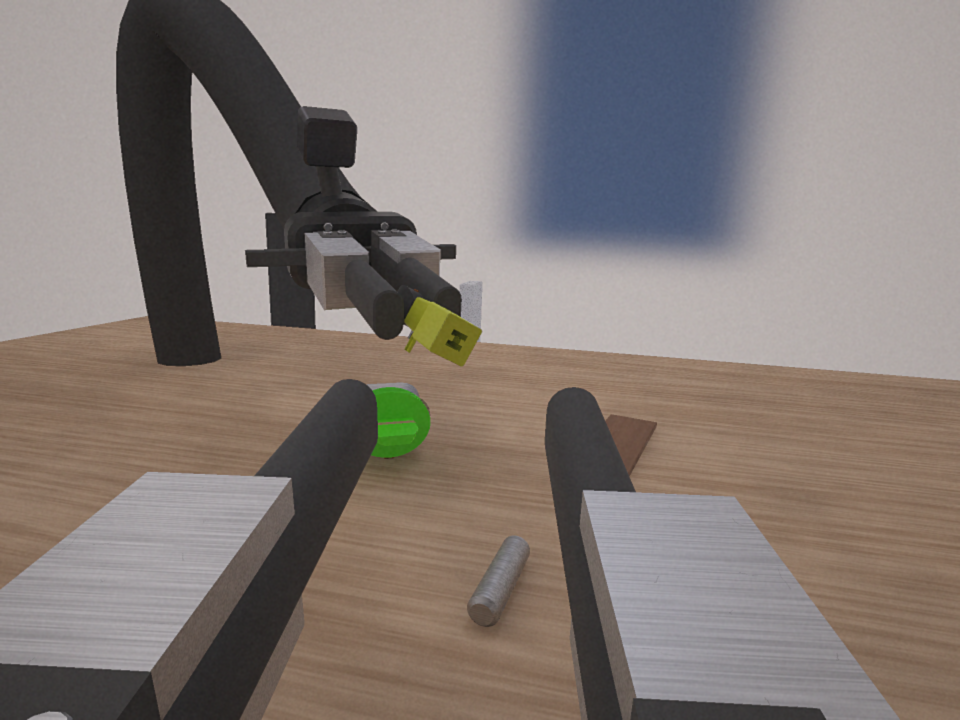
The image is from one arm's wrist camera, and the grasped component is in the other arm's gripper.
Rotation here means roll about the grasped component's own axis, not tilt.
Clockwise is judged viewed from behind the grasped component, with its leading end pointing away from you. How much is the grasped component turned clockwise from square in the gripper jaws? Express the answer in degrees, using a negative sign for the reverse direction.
-30.7
